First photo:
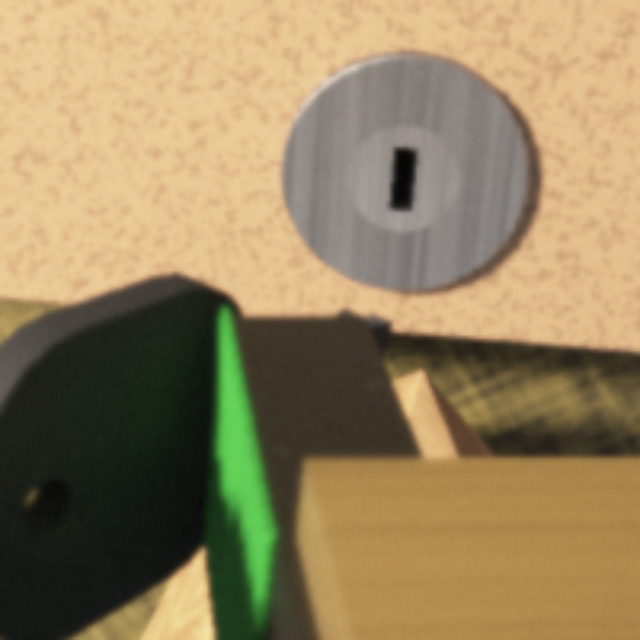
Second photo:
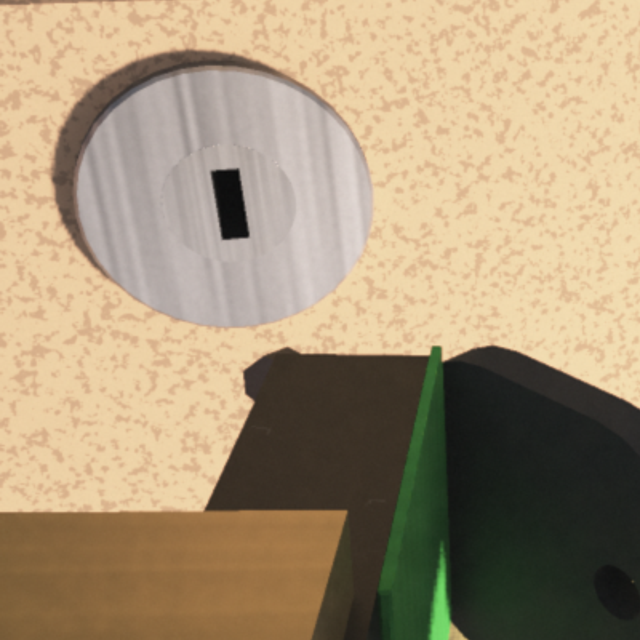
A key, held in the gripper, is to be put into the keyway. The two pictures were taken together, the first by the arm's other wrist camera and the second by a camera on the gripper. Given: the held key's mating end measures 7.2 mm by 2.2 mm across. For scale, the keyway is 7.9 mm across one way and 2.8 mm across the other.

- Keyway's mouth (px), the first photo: [403, 179]
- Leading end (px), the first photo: [381, 328]
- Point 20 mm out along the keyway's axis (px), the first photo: [398, 242]
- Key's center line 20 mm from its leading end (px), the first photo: [229, 402]
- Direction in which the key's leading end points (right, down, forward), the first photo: [0.64, -0.28, 0.72]
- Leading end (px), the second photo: [255, 378]
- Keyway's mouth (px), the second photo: [230, 204]
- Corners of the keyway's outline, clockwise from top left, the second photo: [210, 170], [239, 168], [250, 237], [221, 240]
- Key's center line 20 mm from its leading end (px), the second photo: [428, 471]
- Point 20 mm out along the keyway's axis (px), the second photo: [236, 278]
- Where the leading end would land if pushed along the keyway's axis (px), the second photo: [239, 203]
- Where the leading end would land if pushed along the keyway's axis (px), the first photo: [396, 179]

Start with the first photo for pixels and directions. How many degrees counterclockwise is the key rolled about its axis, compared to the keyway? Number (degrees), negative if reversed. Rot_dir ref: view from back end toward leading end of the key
-2

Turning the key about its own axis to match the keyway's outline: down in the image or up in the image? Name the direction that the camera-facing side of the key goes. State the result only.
Up

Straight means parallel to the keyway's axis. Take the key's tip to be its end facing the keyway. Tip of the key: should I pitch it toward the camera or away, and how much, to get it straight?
Toward, 3°

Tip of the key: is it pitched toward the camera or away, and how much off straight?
Away, 3°

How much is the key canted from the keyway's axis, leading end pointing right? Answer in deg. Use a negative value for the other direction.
33

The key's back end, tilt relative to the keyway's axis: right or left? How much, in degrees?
33 degrees left

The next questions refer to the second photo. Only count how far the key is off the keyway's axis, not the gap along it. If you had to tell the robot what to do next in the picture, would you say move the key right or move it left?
I'd say move it left.

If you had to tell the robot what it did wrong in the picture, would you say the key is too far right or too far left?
I'd say it's too far right.
